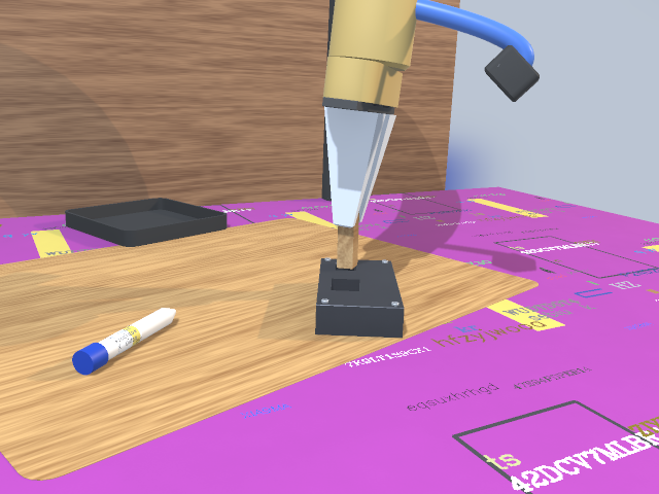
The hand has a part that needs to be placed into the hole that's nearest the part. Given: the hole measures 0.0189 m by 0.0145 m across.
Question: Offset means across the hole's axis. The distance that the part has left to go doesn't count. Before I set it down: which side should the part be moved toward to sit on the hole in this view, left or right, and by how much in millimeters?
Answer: Left, 1.4 millimeters
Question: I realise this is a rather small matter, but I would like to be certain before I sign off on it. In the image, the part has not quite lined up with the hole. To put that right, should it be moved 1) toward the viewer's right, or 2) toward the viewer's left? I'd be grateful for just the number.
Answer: 2
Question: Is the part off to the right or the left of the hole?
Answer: It's off to the right.
